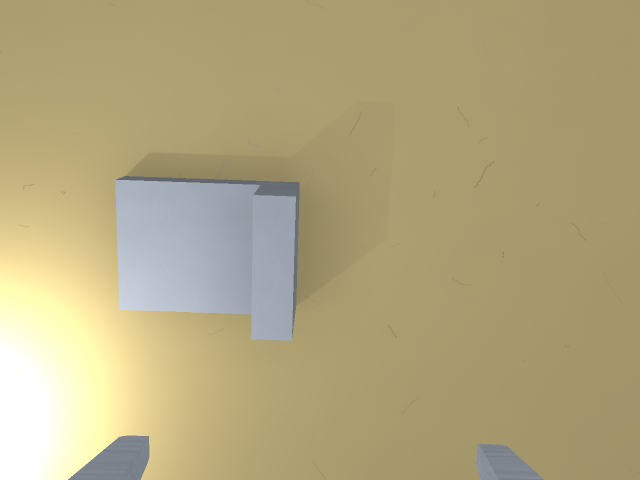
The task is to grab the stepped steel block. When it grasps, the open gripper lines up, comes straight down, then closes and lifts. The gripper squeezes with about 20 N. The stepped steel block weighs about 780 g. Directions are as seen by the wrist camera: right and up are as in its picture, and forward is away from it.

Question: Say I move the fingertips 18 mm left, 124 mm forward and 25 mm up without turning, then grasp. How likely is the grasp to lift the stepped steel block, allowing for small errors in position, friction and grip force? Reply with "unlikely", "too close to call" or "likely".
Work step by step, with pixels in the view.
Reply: Open fingertips: (184, 294) and (363, 298)
Their height above the table: 33 mm
Way in: clear.
The fingers overlap it by 12 mm from their tips.
Width at the pads: 16 mm
Once gripped, the pads press on it head-on.
Weight: about 780 g
Center of mass: (229, 250), 27 mm horizontally from the middle of where it's gripped
The pads can hold that.
Answer: likely

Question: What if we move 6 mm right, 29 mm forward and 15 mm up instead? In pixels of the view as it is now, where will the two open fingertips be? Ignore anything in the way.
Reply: (198, 360) and (473, 366)
